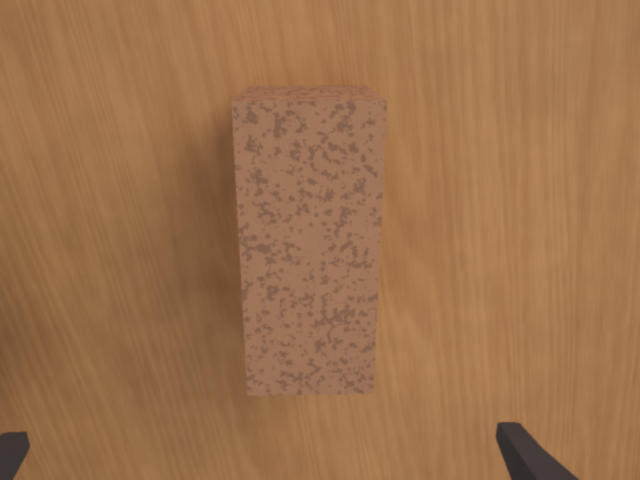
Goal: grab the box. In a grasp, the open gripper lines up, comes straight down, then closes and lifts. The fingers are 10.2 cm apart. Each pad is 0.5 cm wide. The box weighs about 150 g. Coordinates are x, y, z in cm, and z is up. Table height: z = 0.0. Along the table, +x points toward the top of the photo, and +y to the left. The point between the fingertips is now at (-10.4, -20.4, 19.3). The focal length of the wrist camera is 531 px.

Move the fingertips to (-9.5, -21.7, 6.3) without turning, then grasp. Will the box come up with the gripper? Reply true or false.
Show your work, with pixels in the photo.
Open fingertips: (199, 212) and (430, 209)
Their height above the table: 6.3 cm
Way in: clear.
The fingers overlap it by 1.0 cm from their tips.
Width at the pads: 6.0 cm
Once gripped, the pads press on it head-on.
Weight: about 150 g
Center of mass: (309, 234), 2.1 cm horizontally from the middle of where it's gripped
The pads can hold that.
Answer: true
